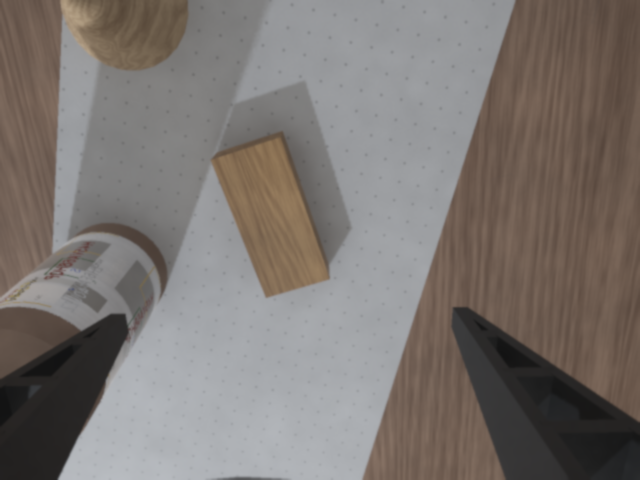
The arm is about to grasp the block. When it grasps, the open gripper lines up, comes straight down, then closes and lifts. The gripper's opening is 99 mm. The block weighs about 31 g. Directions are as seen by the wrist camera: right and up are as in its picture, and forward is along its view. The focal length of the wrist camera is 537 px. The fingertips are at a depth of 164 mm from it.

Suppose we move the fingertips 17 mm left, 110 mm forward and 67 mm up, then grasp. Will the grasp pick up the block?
Yes.
